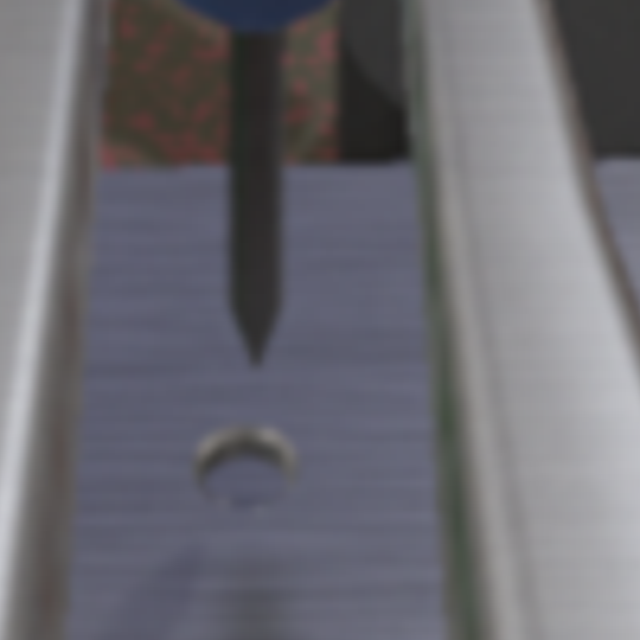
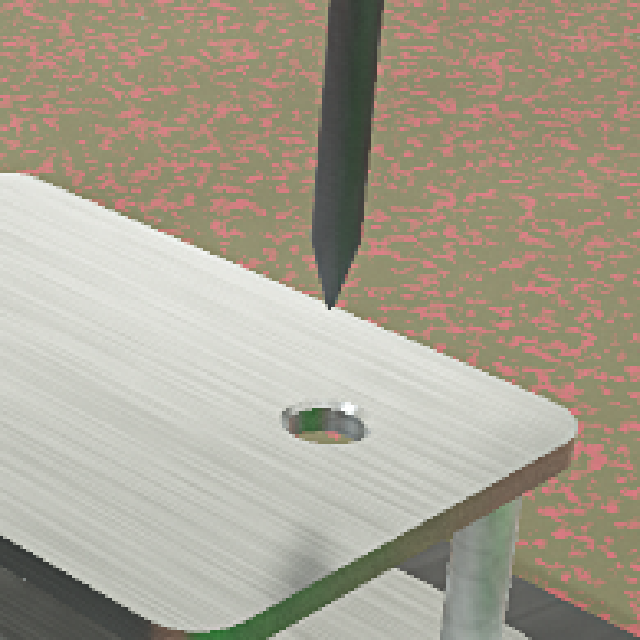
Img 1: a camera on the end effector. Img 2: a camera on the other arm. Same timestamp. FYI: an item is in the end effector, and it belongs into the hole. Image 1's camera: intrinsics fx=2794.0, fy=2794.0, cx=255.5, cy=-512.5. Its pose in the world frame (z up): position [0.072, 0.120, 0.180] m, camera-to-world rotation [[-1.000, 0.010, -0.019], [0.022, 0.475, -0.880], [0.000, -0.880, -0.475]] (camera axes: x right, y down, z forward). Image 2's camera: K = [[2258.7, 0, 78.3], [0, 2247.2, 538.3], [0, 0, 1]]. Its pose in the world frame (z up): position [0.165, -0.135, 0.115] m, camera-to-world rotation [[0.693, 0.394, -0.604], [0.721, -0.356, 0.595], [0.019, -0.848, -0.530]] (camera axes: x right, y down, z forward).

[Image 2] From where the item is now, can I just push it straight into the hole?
Yes. It's lined up and straight, so push it straight in.
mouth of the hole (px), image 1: [246, 466]
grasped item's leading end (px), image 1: [256, 364]
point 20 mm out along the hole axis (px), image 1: [245, 244]
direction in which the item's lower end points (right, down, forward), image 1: [0.00, 0.88, 0.47]
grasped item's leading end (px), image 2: [329, 307]
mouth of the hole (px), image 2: [327, 421]
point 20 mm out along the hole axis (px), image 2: [348, 178]
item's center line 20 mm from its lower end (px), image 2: [352, 50]
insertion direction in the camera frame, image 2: [-0.02, 0.85, 0.53]
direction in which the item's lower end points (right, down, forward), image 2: [-0.02, 0.85, 0.53]
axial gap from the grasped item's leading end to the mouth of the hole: 9.4 mm
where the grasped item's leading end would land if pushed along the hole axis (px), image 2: [320, 418]
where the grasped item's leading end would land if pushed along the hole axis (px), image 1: [256, 466]
